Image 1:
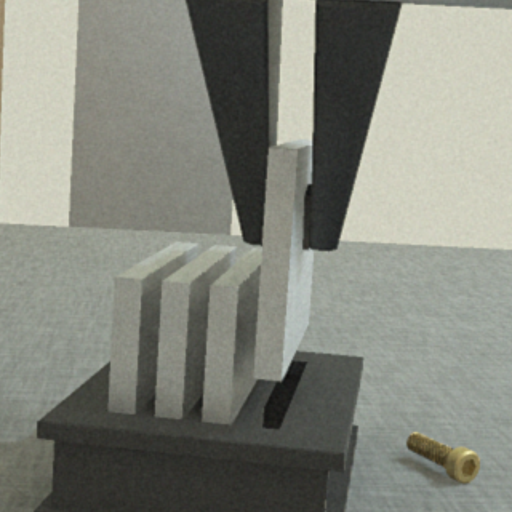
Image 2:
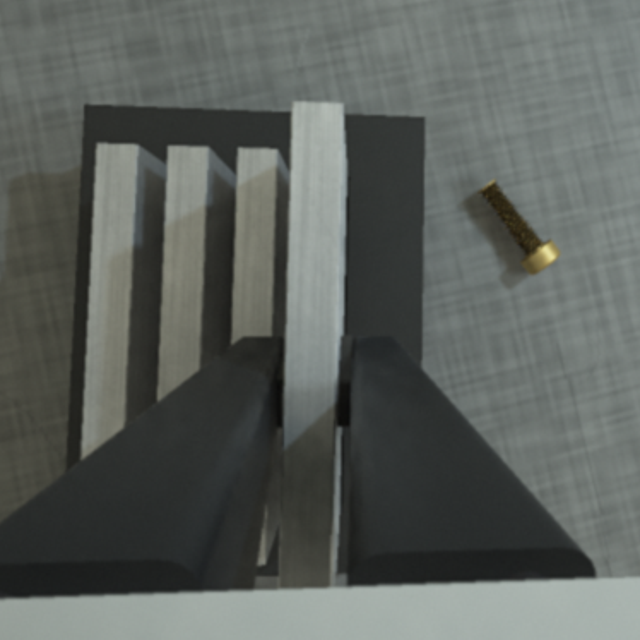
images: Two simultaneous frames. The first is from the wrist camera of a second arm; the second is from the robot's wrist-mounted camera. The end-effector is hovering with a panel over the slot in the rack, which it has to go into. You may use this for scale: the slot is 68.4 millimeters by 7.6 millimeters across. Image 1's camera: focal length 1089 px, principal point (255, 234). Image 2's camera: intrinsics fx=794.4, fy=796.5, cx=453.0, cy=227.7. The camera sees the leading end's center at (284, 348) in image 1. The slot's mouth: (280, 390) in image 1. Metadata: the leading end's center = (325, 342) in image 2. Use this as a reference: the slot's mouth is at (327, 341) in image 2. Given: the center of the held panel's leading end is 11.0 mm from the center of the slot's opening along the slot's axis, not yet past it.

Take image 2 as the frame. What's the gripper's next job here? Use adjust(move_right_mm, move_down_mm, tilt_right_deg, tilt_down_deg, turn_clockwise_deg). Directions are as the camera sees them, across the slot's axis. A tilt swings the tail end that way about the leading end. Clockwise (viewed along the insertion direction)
adjust(-0.1, 0.4, 0, 0, 0)

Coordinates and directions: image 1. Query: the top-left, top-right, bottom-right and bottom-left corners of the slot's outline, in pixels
(281, 359), (307, 361), (279, 429), (246, 426)

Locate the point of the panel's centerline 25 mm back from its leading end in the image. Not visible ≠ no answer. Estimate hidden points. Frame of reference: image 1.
(290, 253)

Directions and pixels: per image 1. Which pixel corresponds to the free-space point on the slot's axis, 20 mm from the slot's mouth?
(286, 315)

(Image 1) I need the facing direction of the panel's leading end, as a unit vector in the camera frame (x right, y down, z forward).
[-0.07, 0.99, 0.12]

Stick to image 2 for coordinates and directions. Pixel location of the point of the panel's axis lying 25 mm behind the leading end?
(320, 351)

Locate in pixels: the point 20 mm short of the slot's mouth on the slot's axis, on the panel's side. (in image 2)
(323, 347)

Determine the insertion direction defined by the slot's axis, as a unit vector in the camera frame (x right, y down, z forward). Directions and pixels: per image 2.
[-0.12, 0.09, 0.99]

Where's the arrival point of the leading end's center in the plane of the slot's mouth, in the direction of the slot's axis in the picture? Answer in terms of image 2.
(327, 339)

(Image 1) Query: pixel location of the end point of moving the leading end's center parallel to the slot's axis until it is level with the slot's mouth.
(281, 390)
